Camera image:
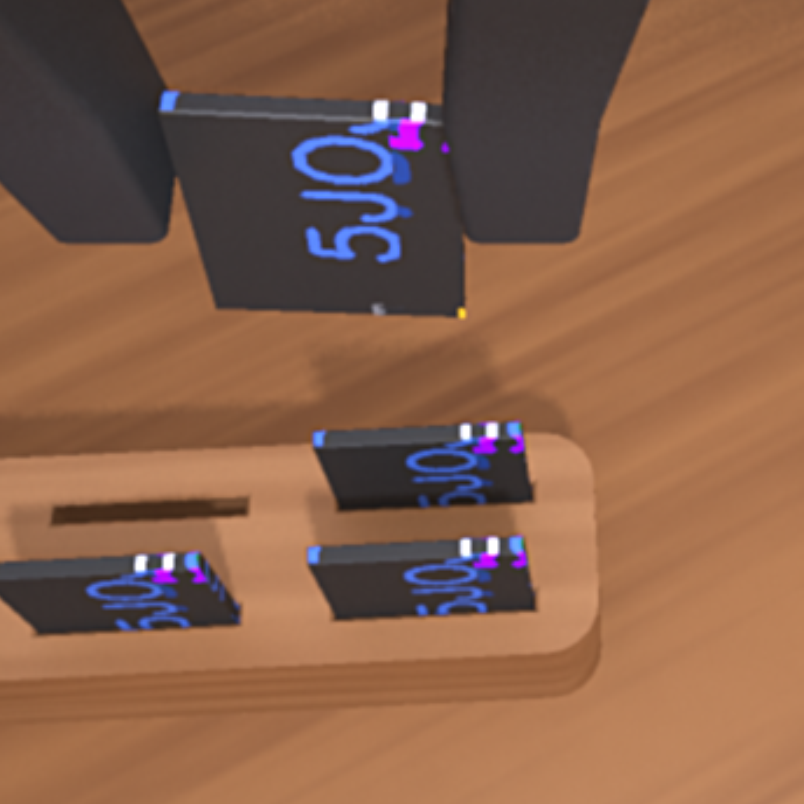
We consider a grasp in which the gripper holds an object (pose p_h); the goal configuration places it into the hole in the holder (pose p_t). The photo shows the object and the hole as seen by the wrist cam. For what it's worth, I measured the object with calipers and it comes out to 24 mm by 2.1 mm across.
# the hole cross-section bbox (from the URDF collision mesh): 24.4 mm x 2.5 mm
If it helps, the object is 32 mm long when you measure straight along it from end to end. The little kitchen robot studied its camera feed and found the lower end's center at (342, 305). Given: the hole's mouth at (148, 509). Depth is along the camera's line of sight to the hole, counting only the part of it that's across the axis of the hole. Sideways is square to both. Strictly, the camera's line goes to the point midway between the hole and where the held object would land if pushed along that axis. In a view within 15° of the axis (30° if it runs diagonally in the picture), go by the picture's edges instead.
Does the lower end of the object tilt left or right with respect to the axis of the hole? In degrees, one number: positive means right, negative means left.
-5
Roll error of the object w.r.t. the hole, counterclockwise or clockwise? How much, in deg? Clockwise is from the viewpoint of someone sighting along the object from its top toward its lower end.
clockwise, 3 deg
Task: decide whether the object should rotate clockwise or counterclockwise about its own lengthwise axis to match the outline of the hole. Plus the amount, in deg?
counterclockwise, 3 deg
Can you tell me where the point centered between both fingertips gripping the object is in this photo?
(321, 175)
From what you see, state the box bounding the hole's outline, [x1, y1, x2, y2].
[49, 495, 247, 523]
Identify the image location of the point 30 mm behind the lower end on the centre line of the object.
(313, 121)
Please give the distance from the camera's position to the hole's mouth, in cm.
20.9 cm
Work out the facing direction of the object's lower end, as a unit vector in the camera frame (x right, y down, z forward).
[-0.07, 0.51, 0.86]
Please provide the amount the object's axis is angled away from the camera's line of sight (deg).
30 deg
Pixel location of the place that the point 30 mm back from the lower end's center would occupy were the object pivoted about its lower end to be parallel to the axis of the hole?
(283, 130)
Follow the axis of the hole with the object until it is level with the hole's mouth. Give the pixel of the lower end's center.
(405, 494)
